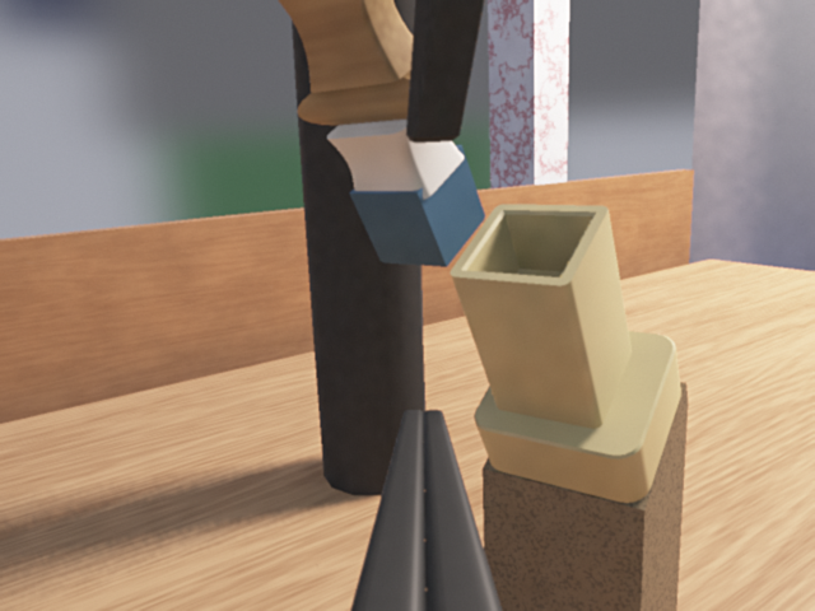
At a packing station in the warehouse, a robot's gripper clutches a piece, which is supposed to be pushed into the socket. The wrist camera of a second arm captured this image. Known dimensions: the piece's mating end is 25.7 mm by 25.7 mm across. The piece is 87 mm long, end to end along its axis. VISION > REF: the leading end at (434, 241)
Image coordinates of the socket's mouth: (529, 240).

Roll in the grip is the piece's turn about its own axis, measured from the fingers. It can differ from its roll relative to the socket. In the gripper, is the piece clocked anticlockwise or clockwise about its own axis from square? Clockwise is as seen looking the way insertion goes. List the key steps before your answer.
Across its leading end, its midline runs from (404, 240) to (466, 243)
Square in the fingers, that would run from (415, 231) to (455, 253)
So it's rolled about 25° anticlockwise
Answer: anticlockwise
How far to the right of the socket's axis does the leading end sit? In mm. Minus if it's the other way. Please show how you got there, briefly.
Leading end at (434, 241), socket at (529, 240)
Gap along the axis ≈ 0.8 mm
Pushed straight in, it lands at (434, 243)
Its miss has a component of 90.8 px to the left
Scale that way ≈ 3.27 px/mm
Offset = 90.8 / 3.27 = 27.8 mm
Answer: -27.8
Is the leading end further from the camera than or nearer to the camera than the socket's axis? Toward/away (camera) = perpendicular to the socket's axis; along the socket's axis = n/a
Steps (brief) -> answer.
Leading end at (434, 241), socket at (529, 240)
Gap along the axis ≈ 0.8 mm
Pushed straight in, it lands at (434, 243)
Its miss has a component of 25.6 px further from the camera
Scale that way ≈ 1.77 px/mm
Offset = 25.6 / 1.77 = 14.5 mm
Answer: further
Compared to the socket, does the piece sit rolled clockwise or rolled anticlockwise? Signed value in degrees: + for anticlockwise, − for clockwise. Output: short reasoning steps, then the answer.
Across its leading end, its midline runs from (404, 240) to (466, 243)
Matched to the socket, that would run from (403, 241) to (467, 241)
So it's rolled about 3° clockwise
Answer: -3
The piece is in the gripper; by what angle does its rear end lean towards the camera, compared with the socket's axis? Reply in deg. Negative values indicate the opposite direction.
-2
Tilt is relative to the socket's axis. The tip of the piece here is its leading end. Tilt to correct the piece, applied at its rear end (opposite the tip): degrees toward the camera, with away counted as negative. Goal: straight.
2°
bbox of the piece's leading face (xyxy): [384, 218, 484, 267]
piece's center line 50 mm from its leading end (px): (376, 96)
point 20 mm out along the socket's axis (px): (514, 183)
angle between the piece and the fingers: 27°
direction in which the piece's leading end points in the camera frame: [0.34, 0.76, 0.56]
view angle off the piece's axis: 60°
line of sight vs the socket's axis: 56°
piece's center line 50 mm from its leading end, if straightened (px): (382, 96)
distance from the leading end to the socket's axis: 31.3 mm
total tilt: 3°
